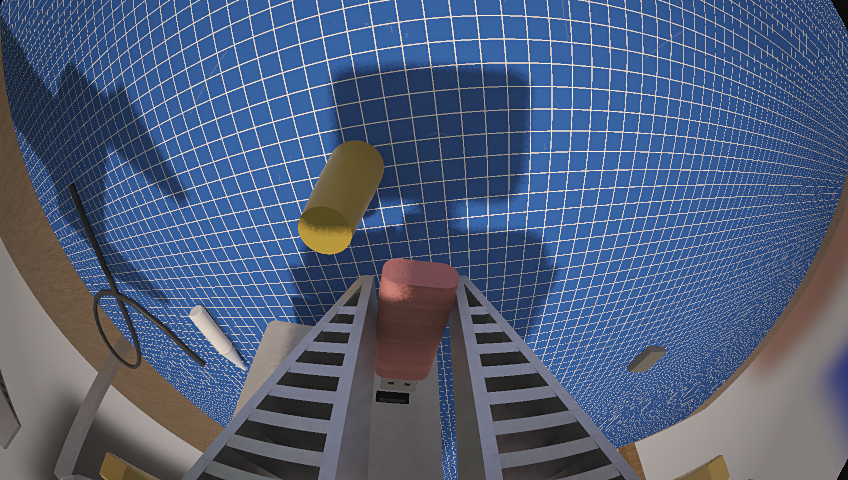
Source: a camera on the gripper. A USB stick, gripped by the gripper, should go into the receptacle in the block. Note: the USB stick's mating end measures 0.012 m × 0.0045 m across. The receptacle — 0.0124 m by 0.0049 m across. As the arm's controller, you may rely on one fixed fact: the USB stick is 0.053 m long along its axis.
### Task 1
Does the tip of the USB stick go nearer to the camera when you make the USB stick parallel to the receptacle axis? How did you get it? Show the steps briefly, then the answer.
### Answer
If it were straight, the USB stick would be seen about 28° from end-on
It's seen about 27° from end-on
Its rear end leans 28 - 27 = 1° nearer to the camera, so its tip points further from the camera
=> yes
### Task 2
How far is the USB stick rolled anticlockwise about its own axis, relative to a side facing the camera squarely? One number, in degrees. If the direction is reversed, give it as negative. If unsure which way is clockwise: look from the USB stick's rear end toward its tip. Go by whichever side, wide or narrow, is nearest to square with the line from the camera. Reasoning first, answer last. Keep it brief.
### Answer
Across its tip, its midline runs from [380, 383] to [415, 386]
Square to the camera, that would run from [380, 381] to [415, 388]
So it's rolled about 8° anticlockwise
=> 8
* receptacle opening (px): [392, 397]
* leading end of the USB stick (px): [397, 385]
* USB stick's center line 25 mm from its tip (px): [406, 346]
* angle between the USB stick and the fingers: 89 degrees
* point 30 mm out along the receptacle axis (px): [398, 354]
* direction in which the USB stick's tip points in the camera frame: [-0.14, 0.80, 0.59]
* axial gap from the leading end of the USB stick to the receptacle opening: 11.1 mm
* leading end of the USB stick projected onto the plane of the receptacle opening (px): [395, 398]
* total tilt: 2 degrees
